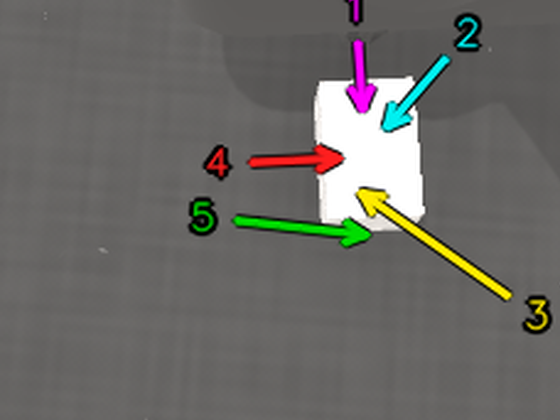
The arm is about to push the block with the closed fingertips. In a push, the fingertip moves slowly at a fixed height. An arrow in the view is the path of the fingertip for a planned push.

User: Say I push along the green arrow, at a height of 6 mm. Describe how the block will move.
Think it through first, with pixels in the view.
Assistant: The push goes from (237, 220) to (365, 234).
In the view, it goes mostly right.
The center of mass is at (366, 156). Projected to the push's height, it's at (363, 162).
The push's line passes below the center of mass.
Pushing right, below the center of mass, turns it counterclockwise.
Answer: It slides, and turns counterclockwise by about 40° (seen from above).
